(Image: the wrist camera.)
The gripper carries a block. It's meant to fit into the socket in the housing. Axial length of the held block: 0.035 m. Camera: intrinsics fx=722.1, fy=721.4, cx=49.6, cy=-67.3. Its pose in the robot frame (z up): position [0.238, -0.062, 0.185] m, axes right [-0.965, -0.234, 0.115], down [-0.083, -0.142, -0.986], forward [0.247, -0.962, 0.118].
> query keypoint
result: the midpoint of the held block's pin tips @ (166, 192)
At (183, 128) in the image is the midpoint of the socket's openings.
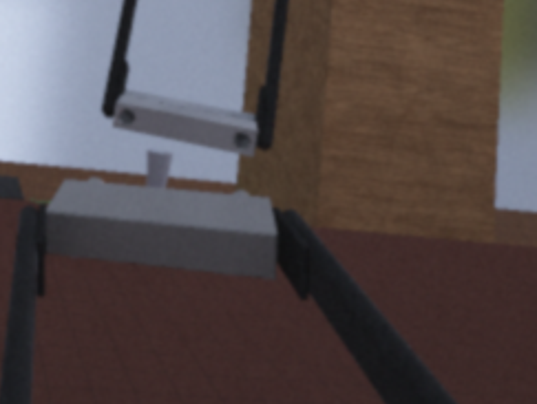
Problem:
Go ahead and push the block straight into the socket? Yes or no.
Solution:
No. Twist the block 7.4° clockwise, as seen from its rear end. Move the block 4 mm nearer to the camera. Then slide it straight in.
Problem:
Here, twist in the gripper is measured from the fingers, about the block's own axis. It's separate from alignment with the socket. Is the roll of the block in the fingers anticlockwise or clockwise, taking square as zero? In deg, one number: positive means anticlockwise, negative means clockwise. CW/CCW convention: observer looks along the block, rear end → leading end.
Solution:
-0.2
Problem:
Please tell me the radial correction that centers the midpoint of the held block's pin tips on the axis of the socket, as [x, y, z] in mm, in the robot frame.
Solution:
[-0.4, 0.5, 4.2]
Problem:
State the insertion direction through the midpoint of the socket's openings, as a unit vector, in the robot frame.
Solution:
[0.00, -0.99, 0.13]
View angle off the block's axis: 19.2°
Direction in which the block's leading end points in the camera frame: [0.22, 0.01, 0.97]
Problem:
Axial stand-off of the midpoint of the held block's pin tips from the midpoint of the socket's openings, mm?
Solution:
Unclear from nearly end-on: probably 38 to 65 mm. A side view would settle it.
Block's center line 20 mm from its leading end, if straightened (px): (159, 219)
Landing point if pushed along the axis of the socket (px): (180, 140)
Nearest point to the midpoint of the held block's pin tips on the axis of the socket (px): (169, 176)
